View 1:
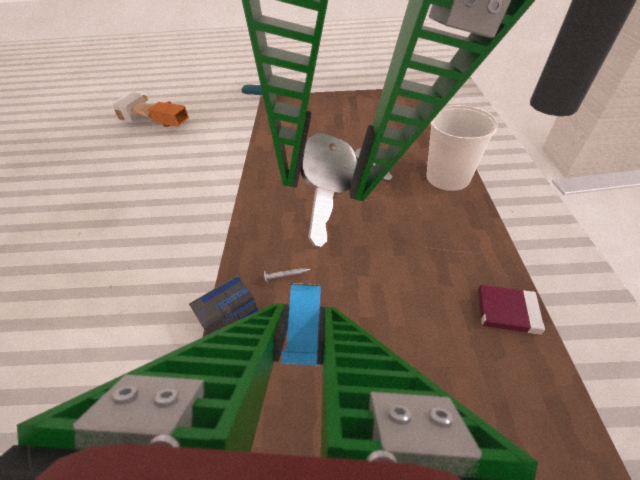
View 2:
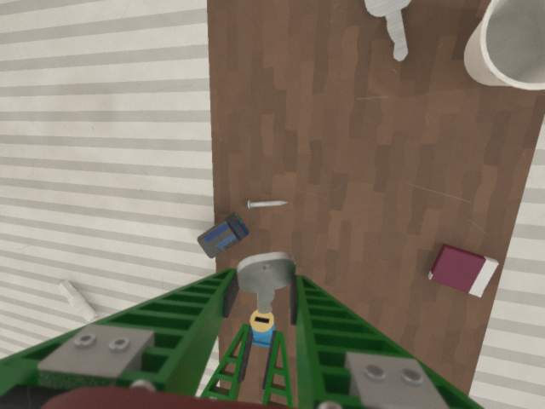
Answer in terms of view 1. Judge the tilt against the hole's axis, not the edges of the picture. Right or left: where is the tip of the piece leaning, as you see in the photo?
left
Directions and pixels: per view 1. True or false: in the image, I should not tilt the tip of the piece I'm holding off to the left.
True
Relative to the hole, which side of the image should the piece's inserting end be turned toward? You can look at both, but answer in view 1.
Right
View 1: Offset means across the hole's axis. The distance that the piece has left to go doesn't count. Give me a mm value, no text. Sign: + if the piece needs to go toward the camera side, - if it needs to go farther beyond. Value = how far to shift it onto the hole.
-1.8
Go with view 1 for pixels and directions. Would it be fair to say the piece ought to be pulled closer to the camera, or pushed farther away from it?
pushed
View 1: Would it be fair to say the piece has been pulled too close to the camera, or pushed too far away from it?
pulled
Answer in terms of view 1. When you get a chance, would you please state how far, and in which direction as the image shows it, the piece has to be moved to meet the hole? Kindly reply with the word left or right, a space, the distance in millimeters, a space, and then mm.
left 4.0 mm
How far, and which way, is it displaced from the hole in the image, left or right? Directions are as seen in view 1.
4.0 mm right
